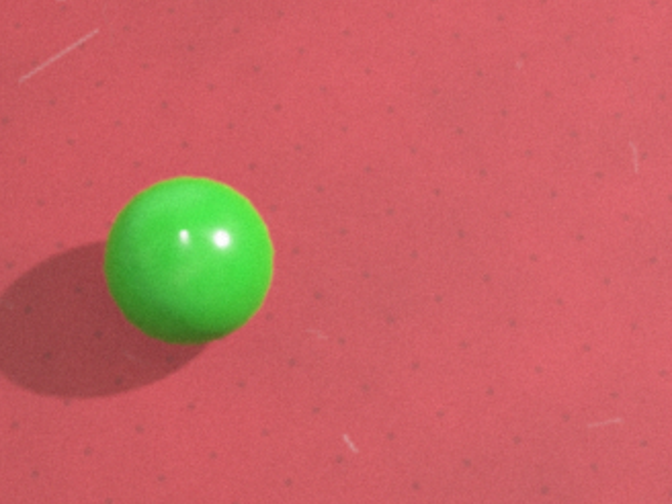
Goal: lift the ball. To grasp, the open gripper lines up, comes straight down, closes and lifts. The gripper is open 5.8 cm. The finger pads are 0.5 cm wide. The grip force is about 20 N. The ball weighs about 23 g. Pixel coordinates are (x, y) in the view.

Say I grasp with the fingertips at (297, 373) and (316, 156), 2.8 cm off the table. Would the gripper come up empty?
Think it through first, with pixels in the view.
Way in: clear.
Between the pads: nothing. They close 0.8 cm to the side of it.
Answer: Yes
